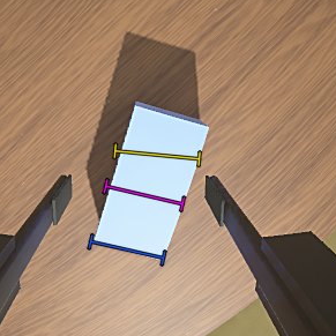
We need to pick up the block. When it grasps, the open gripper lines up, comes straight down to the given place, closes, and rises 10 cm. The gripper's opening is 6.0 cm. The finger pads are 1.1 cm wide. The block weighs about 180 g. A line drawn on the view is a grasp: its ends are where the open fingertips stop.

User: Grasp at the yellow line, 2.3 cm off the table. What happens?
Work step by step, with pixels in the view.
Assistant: Open fingertips: (115, 151) and (199, 158)
Way in: clear.
The fingers overlap it by 1.5 cm from their tips.
Width at the pads: 5.3 cm
Once gripped, the pads press on it about 10° from head-on.
Weight: about 180 g
Center of mass: (149, 180), 2.1 cm horizontally from the middle of where it's gripped
The pads can hold that.
Answer: It's held firmly, and lifts cleanly.
